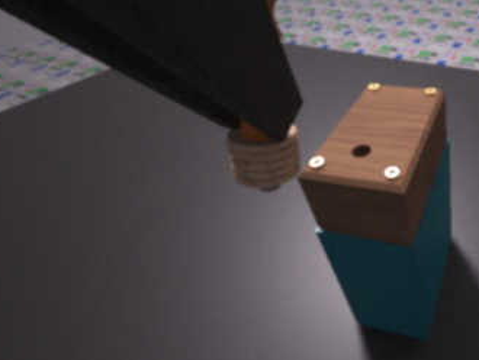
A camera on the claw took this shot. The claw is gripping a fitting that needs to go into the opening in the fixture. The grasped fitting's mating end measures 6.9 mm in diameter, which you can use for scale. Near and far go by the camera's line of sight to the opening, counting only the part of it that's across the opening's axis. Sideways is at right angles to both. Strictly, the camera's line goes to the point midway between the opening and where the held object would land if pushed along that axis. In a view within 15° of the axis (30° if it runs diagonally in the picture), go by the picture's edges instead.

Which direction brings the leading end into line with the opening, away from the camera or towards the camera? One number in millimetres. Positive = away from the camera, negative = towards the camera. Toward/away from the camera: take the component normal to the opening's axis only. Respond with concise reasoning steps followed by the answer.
Leading end at [270, 185], opening at [361, 150]
Gap along the axis ≈ 3.9 mm
Pushed straight in, it lands at [274, 194]
Its miss has a component of 11.7 px towards the camera
Scale that way ≈ 1.9 px/mm
Offset = 11.7 / 1.9 = 6.2 mm
Answer: 6.2
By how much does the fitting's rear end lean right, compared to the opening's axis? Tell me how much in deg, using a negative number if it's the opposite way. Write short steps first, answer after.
Leading end at [270, 185]
10 mm back along its center line: [266, 158]
If it were straight, that would be at [257, 161]
The difference has a component of 9.2 px right
At about 3.82 px/mm, that's 9.2 / 3.82 = 2.4 mm
Its rear end leans asin(2.4 / 10) = 14° that way, so its leading end points left
Answer: 14
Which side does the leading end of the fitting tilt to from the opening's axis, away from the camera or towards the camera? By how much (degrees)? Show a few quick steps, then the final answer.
If it were straight, the fitting would be seen about 51° from end-on
It's seen about 54° from end-on
Its rear end leans 54 - 51 = 3° away from the camera, so its leading end points towards the camera
Answer: towards, 3 degrees
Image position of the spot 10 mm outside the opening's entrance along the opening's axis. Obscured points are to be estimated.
[355, 128]
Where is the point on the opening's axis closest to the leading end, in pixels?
[359, 142]
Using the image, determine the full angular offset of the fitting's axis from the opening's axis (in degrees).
14 degrees
